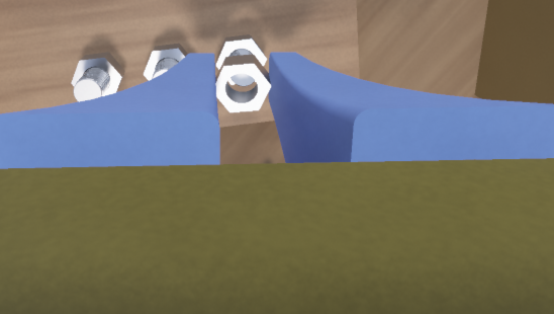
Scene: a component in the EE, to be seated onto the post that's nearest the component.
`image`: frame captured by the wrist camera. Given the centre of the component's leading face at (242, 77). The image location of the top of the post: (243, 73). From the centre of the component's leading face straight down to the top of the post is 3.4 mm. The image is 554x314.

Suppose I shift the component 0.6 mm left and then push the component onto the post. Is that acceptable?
No. That move goes the wrong way. Tilt the component's back end 6° right and 6° towards the camera, pivoting on its leading end. Move the component 0.6 mm right. Then push it straight on.
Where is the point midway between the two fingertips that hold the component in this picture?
(241, 76)
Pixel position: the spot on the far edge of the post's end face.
(246, 86)
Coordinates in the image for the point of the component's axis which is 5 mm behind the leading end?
(241, 85)
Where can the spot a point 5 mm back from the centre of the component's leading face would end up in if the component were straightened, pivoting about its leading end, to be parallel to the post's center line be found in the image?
(243, 83)
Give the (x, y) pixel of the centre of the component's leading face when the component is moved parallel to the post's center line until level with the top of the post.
(241, 73)
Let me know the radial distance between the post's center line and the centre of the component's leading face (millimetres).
0.6 mm
